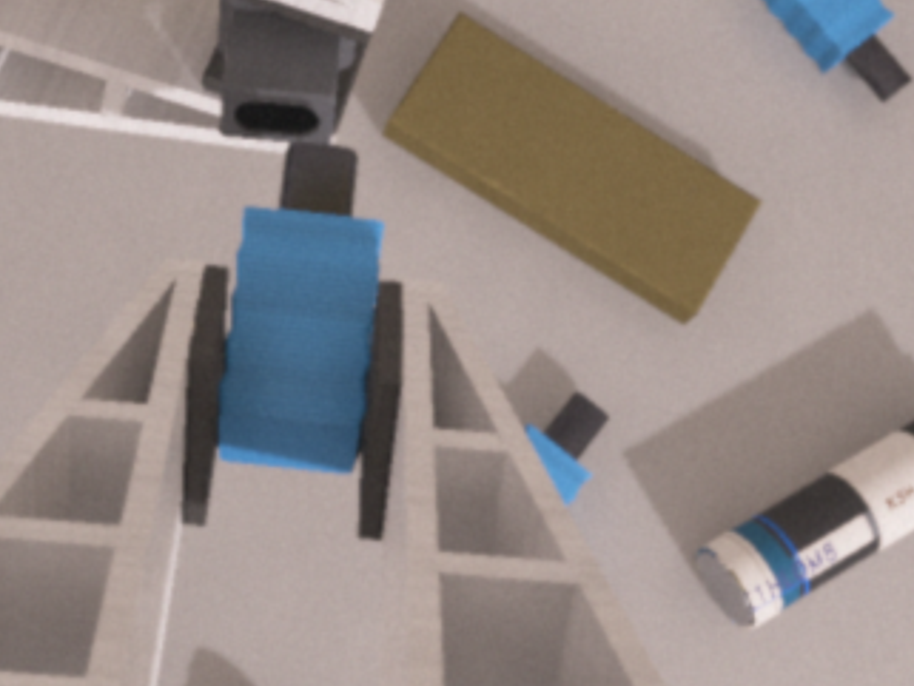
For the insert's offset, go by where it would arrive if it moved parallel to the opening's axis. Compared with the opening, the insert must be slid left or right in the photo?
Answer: Left
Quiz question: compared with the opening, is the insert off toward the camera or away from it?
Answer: Toward it
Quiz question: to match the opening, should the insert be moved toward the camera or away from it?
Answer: Away from it
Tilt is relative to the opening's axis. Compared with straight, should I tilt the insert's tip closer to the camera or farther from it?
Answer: Farther from the camera.
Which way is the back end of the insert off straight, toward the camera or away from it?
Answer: Away from the camera, by 8°.
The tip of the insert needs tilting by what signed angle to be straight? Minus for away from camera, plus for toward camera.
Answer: -8°
